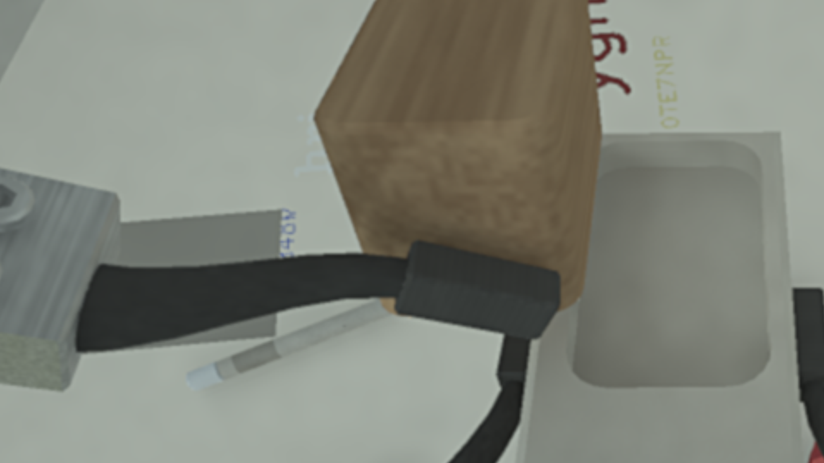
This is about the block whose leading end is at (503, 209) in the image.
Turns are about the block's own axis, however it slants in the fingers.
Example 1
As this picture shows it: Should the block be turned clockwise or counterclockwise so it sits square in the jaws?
counterclockwise

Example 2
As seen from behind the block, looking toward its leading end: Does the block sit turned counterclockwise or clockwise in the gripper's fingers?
clockwise

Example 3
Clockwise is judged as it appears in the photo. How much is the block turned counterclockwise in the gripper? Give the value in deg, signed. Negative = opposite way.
-3.8
